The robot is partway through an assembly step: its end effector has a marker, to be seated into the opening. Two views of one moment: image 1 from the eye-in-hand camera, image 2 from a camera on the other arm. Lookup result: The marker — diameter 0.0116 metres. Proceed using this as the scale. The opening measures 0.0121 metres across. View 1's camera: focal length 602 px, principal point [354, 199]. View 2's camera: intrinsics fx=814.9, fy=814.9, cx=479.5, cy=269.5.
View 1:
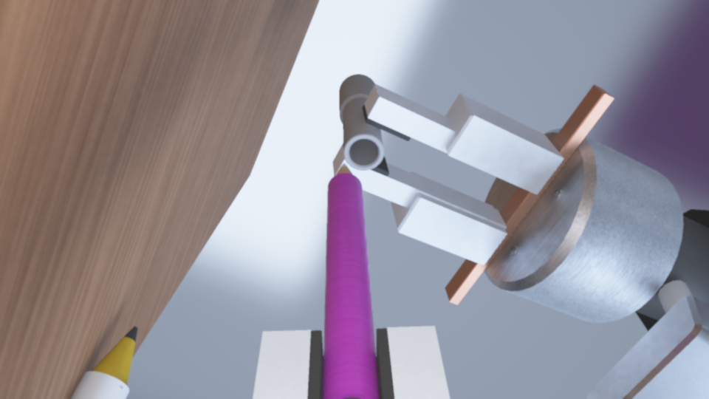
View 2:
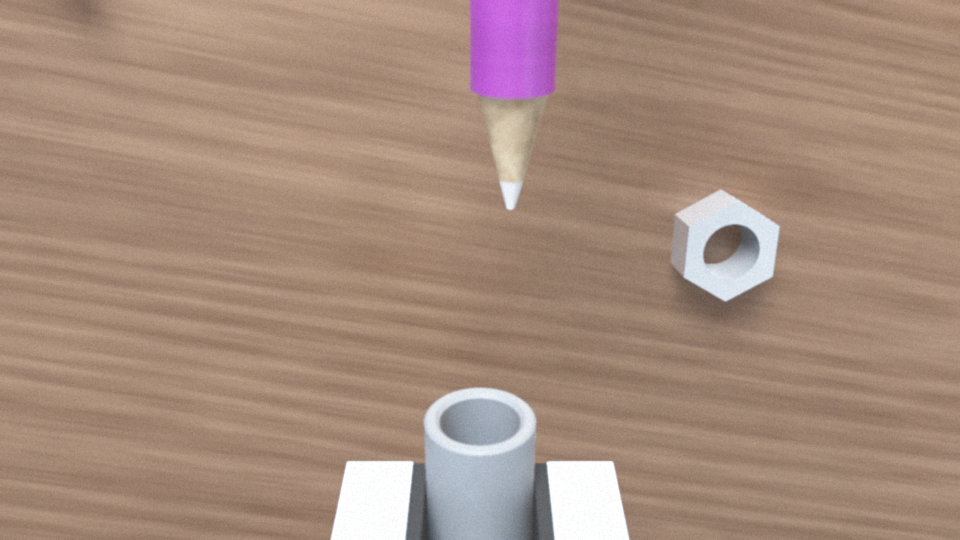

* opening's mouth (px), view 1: [363, 153]
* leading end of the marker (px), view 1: [344, 164]
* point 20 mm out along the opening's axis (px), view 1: [366, 176]
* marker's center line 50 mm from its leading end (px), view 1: [346, 243]
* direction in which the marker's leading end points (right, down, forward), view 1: [-0.03, -0.50, 0.87]
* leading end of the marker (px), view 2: [510, 207]
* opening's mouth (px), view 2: [479, 417]
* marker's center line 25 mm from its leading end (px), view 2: [513, 31]
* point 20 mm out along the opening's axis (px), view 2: [479, 297]
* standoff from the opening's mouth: 28.7 mm
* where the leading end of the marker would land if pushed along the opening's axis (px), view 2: [507, 375]
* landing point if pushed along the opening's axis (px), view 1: [343, 132]
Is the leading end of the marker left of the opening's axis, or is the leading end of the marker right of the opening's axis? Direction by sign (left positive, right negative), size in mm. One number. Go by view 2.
-4.2
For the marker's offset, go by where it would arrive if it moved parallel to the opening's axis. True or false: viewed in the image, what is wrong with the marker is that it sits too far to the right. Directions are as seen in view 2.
True
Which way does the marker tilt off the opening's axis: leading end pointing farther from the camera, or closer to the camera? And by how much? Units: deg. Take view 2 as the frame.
0°
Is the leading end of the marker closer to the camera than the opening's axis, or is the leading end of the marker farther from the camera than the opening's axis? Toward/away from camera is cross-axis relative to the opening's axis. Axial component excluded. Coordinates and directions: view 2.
farther
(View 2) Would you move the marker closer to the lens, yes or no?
Yes
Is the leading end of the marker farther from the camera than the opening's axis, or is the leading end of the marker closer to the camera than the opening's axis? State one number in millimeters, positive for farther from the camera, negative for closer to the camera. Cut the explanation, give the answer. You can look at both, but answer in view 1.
-9.8
